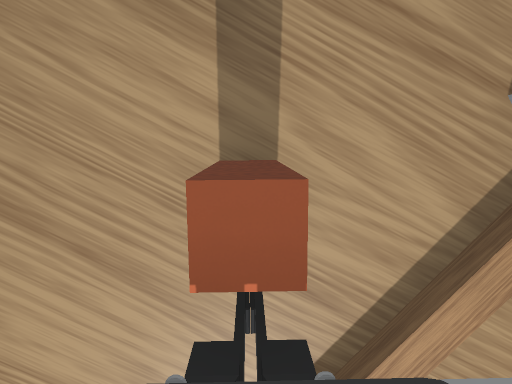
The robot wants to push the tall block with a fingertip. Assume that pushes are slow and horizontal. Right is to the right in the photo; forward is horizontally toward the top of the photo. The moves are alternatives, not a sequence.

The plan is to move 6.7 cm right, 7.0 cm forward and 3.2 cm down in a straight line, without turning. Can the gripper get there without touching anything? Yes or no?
No

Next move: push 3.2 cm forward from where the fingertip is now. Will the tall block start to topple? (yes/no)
yes
